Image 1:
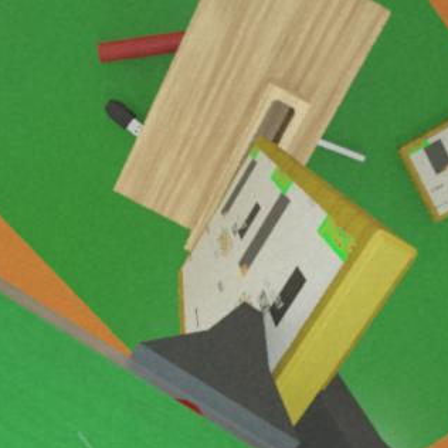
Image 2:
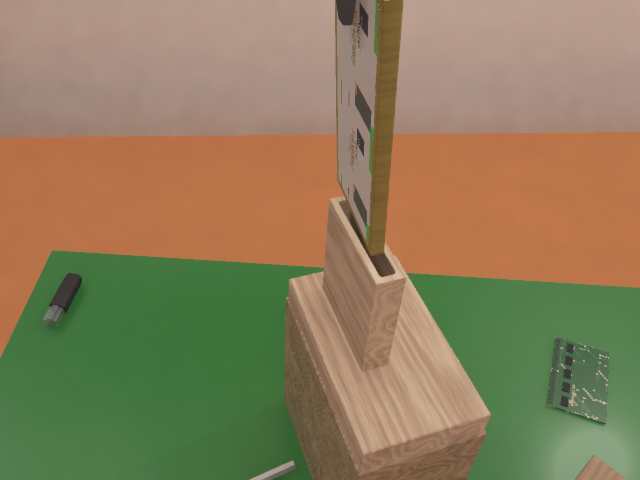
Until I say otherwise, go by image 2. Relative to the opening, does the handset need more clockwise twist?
No.
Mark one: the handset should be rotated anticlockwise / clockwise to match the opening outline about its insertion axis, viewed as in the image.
anticlockwise
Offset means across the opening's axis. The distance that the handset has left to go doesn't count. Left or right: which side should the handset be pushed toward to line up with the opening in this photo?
right
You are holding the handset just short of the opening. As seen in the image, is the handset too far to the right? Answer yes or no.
No
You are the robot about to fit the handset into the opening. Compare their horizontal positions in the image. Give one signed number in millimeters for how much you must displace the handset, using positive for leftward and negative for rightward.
-4.6 mm
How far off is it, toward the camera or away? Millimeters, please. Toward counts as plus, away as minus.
-11.3 mm
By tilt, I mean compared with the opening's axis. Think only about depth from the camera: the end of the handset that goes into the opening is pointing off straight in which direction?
Away from the camera
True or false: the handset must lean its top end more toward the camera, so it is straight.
False
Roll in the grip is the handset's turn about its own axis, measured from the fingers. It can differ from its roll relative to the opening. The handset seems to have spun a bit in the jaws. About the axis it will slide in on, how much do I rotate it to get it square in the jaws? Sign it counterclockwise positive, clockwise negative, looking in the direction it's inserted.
-3°
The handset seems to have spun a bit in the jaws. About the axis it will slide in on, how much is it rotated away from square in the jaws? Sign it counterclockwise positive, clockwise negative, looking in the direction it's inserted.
3°
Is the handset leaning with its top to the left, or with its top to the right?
Top to the left
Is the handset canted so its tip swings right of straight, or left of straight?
Right
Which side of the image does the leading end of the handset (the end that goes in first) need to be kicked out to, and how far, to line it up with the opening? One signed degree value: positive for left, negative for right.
4°
